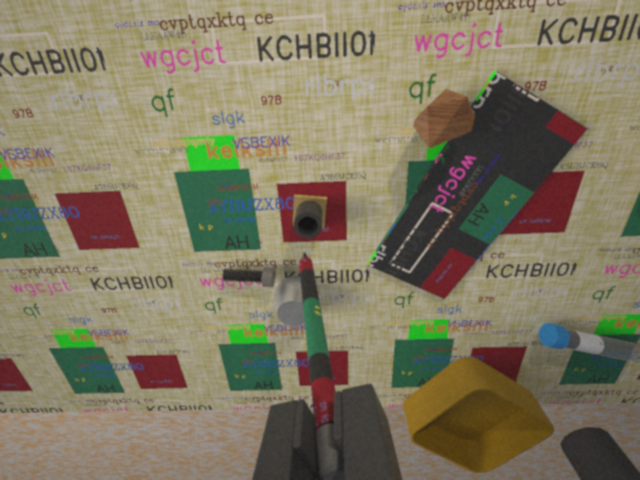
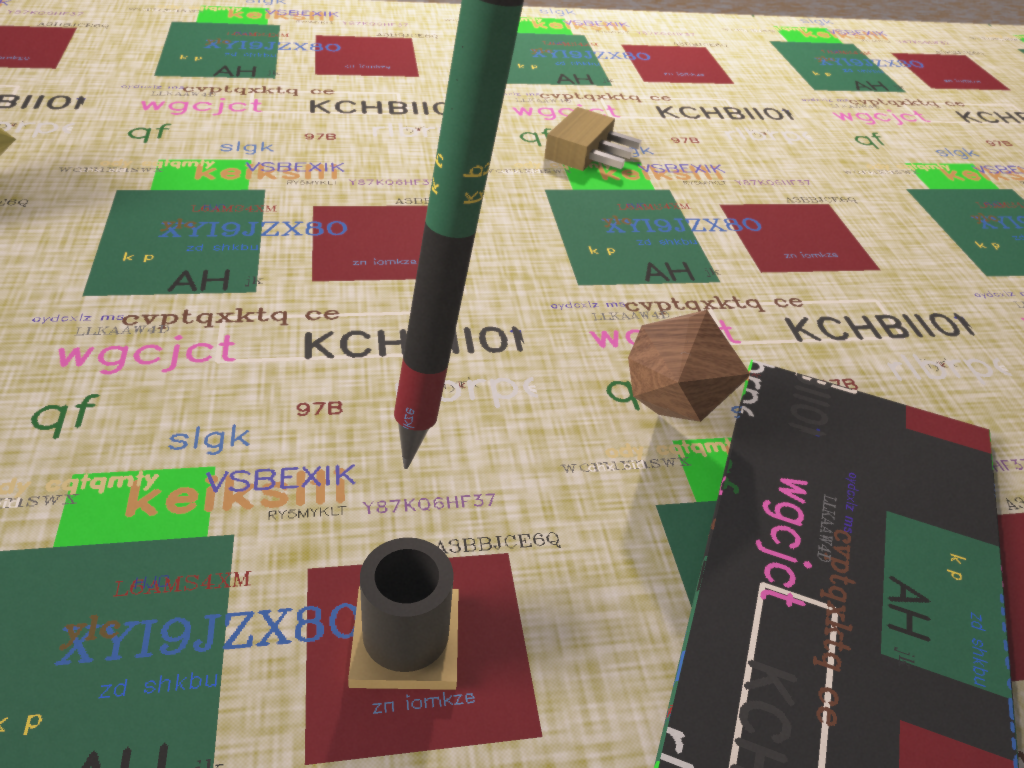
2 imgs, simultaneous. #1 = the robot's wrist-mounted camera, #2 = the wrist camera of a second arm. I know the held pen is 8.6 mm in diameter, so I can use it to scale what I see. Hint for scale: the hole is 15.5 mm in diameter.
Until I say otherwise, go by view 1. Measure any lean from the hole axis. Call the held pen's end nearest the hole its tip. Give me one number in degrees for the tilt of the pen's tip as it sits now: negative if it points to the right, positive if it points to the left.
+6.5°

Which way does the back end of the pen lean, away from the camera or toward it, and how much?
Toward the camera, 3.7 degrees.

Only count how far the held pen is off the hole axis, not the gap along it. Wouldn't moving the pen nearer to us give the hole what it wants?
Yes

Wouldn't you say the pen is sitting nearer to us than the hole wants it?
No

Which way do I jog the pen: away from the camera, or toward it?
toward
